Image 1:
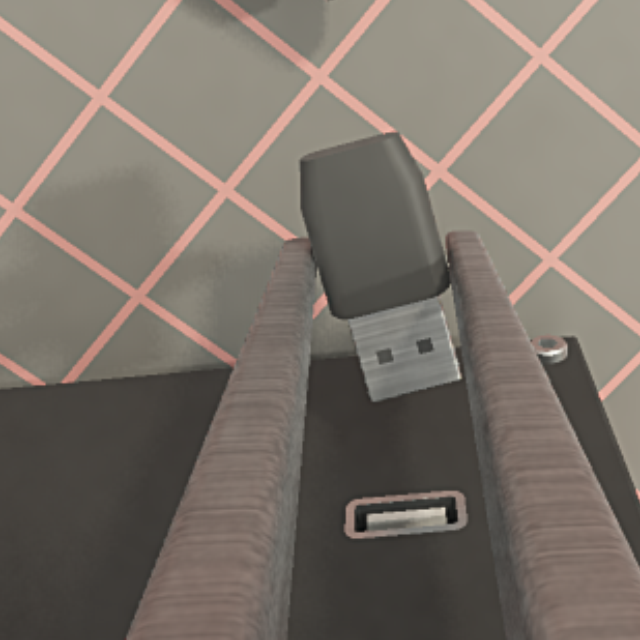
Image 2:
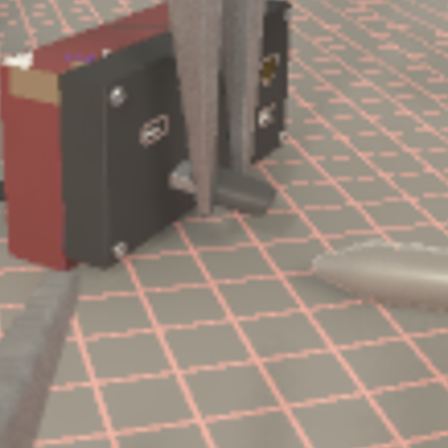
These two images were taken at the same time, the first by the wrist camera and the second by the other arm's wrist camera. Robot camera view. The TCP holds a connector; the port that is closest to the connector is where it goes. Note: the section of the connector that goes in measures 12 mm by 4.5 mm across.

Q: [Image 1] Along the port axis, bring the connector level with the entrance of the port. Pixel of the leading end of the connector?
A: (422, 451)
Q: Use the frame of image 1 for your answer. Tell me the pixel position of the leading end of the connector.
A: (416, 385)
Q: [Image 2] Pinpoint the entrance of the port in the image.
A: (154, 130)
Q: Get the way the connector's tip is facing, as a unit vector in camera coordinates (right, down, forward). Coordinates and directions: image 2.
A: [-0.95, -0.28, 0.15]
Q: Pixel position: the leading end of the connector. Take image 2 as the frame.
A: (176, 172)
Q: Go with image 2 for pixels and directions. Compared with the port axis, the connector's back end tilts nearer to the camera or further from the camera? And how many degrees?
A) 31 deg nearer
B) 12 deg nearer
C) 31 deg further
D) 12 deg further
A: D
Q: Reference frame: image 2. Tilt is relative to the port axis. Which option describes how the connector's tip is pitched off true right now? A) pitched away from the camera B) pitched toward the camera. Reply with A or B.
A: B
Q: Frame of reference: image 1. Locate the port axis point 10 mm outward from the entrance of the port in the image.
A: (397, 443)
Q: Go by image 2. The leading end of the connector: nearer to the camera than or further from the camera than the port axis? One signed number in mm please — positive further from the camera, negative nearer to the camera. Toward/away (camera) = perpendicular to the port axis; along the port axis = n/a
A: 2.8
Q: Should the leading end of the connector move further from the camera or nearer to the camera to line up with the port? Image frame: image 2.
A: Nearer
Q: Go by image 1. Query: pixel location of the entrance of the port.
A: (405, 514)
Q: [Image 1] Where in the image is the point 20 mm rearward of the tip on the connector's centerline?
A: (375, 240)
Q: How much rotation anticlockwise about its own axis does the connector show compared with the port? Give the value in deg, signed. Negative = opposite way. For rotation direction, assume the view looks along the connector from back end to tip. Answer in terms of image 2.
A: 1
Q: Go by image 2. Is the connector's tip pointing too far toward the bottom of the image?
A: No
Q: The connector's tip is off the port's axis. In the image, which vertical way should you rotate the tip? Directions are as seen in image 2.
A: Down
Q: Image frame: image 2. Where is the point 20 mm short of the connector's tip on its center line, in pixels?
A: (233, 190)
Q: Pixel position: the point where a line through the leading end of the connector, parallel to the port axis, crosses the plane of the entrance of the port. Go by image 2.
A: (150, 166)
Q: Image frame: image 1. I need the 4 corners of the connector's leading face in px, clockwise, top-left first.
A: (372, 389), (459, 367), (461, 380), (371, 403)
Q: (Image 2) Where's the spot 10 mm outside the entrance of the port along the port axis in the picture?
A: (180, 135)
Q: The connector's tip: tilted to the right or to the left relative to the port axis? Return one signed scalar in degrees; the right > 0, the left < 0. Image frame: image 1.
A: 9
